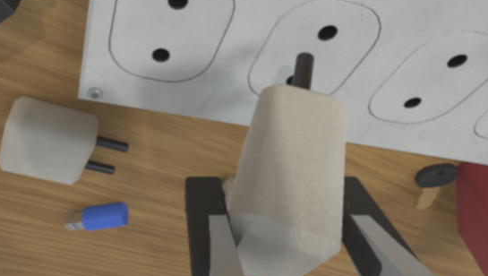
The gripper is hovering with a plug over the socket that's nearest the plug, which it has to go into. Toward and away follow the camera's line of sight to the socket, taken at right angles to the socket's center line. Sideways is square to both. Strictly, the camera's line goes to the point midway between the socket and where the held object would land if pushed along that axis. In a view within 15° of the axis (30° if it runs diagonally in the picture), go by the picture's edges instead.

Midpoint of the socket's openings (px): (310, 58)
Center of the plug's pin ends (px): (295, 80)
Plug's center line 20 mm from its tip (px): (285, 140)
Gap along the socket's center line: 10.9 mm
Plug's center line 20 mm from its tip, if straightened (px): (318, 137)
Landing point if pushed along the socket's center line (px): (285, 55)
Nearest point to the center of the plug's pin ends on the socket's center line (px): (321, 83)

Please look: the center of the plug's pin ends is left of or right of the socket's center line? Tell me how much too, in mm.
6.0 mm left

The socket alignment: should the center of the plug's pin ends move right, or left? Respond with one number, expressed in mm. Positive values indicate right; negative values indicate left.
+6.0

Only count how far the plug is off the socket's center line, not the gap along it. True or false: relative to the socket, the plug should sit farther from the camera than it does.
True

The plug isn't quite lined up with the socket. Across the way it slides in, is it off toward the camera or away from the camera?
toward

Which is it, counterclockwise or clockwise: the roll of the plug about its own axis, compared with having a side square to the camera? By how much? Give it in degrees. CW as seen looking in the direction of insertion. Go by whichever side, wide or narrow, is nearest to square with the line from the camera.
9° clockwise

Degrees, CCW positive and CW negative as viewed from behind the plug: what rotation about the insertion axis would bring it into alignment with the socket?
-14°

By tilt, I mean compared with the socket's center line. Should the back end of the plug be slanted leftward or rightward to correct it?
It should be slanted rightward.

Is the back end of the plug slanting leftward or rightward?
It slants leftward.
